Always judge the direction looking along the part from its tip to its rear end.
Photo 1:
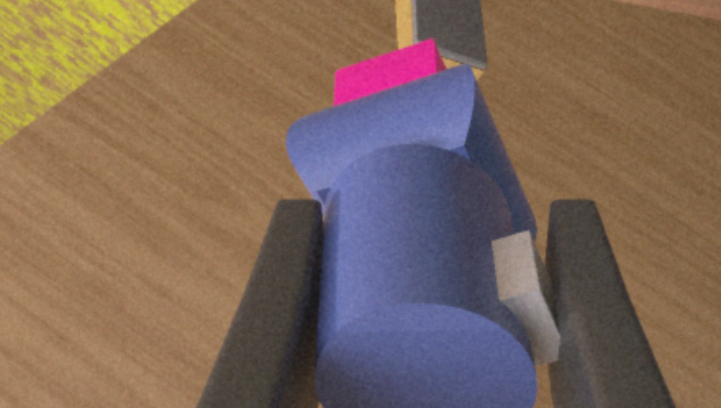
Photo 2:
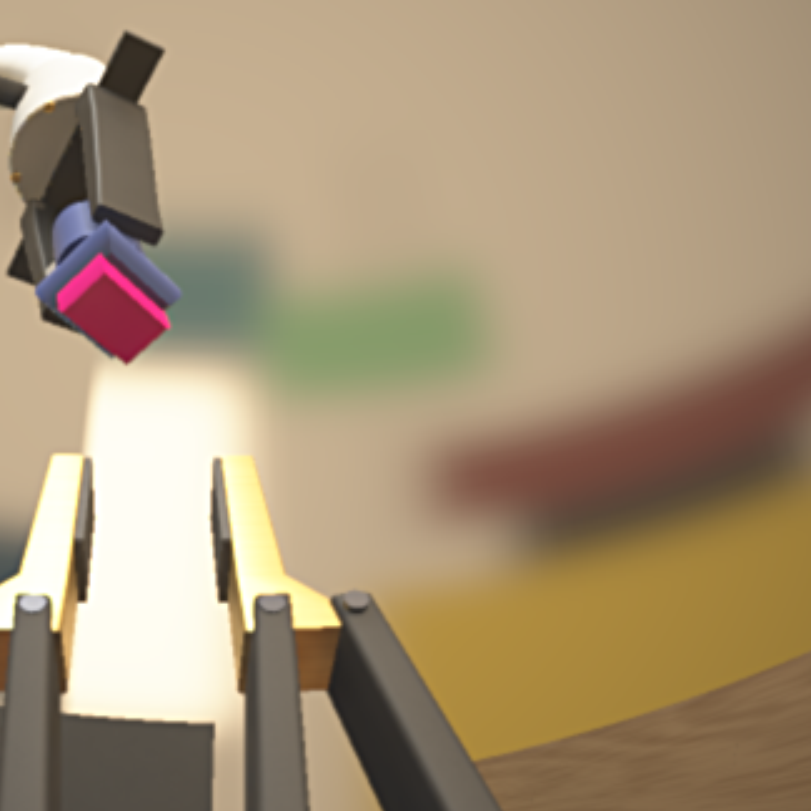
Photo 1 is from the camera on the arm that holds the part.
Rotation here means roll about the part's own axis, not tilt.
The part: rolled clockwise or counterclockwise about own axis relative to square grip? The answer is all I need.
Clockwise
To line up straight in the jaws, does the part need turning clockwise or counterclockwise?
Counterclockwise
